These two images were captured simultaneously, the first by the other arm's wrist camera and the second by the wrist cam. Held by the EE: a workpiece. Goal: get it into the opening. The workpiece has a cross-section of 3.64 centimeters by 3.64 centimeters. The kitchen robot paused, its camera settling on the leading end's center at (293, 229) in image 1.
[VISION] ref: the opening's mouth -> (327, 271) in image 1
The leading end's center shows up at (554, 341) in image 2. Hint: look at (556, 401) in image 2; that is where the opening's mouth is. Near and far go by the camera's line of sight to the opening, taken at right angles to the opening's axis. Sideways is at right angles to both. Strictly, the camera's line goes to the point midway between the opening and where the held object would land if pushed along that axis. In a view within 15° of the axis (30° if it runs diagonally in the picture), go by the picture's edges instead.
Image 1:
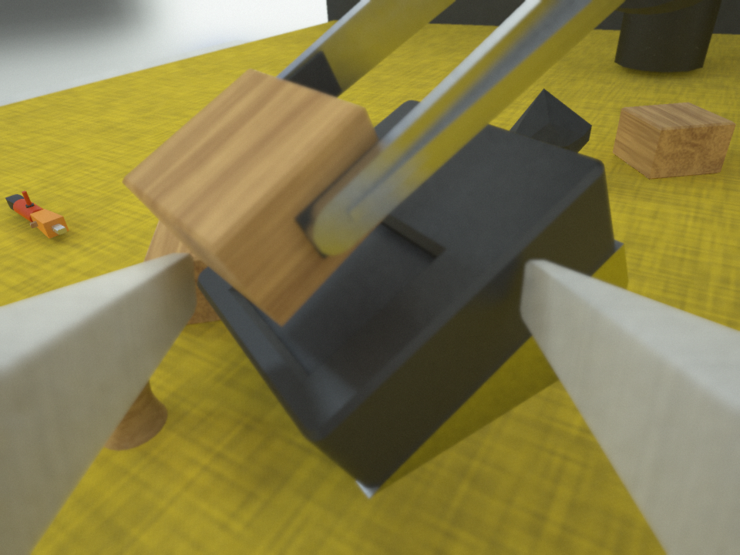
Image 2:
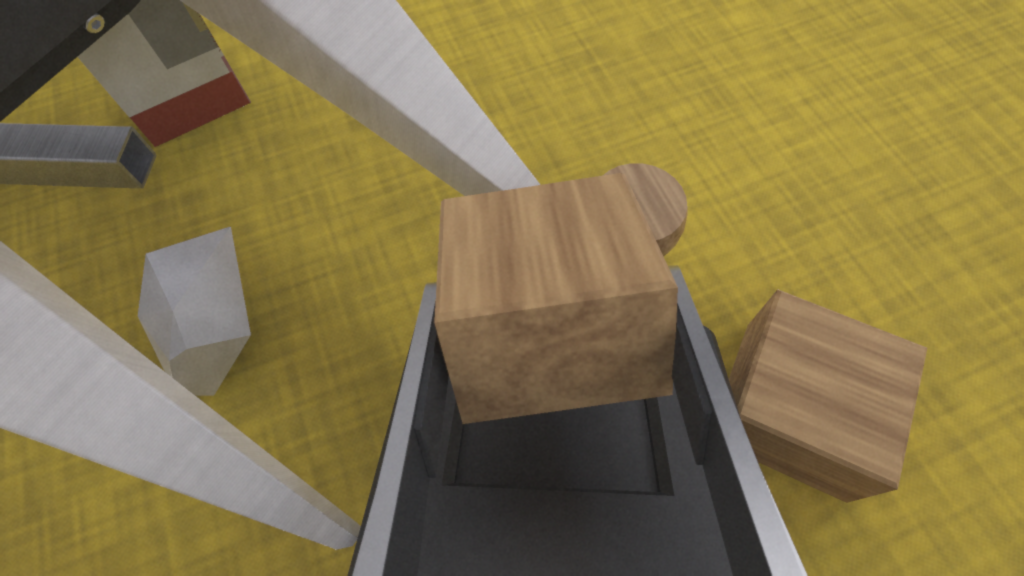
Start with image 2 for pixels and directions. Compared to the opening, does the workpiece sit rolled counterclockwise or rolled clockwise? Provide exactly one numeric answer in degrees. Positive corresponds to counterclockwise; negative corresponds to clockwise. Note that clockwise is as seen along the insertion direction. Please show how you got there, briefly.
Across its leading end, its midline runs from (468, 353) to (641, 329)
Matched to the opening, that would run from (468, 346) to (643, 336)
So it's rolled about 7° counterclockwise
=> 7
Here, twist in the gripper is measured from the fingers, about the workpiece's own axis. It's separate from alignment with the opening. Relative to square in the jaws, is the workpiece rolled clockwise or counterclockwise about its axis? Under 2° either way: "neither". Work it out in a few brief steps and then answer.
Across its leading end, its midline runs from (468, 353) to (641, 329)
Square in the fingers, that would run from (468, 349) to (643, 333)
So it's rolled about 4° counterclockwise
=> Counterclockwise
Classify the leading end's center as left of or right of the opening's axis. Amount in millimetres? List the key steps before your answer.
Leading end at (554, 341), opening at (556, 401)
Gap along the axis ≈ 16.7 mm
Pushed straight in, it lands at (551, 398)
Its miss has a component of 5.2 px left
Scale that way ≈ 4.69 px/mm
Offset = 5.2 / 4.69 = 1.1 mm
=> Left, 1.1 mm
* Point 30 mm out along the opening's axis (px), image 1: (261, 181)
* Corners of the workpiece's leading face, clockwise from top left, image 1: (198, 253), (300, 155), (398, 202), (284, 323)
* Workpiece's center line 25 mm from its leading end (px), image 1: (234, 145)
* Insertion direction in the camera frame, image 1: [0.40, 0.62, 0.68]
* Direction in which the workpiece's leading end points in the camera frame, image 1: [0.32, 0.56, 0.76]
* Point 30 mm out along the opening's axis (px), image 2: (563, 291)
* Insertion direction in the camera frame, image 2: [0.01, 0.78, 0.62]
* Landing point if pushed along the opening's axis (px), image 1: (327, 275)
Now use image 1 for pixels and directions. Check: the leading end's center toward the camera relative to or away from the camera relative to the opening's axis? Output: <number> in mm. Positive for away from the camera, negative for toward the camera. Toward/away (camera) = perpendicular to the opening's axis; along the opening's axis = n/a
-1.2
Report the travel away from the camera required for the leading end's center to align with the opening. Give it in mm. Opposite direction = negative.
1.2
